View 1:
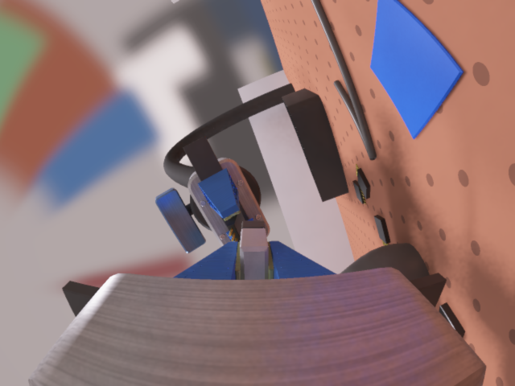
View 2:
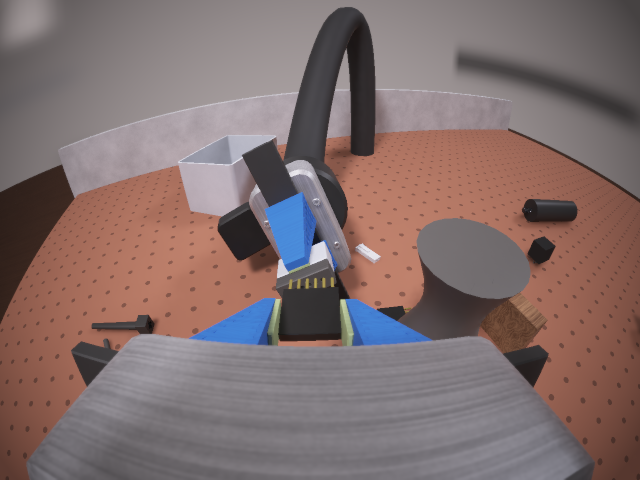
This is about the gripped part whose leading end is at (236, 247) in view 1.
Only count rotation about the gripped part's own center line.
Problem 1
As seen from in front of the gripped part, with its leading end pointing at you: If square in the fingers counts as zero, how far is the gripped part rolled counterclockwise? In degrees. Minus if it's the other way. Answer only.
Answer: -5
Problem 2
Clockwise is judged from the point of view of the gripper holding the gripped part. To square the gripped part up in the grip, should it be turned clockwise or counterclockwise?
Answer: Clockwise
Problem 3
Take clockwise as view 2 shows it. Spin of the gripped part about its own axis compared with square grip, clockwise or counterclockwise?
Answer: Counterclockwise
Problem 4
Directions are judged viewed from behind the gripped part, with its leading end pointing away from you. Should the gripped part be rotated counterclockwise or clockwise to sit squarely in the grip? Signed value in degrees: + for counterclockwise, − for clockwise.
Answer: -5
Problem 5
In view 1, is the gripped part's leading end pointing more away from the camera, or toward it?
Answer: Toward
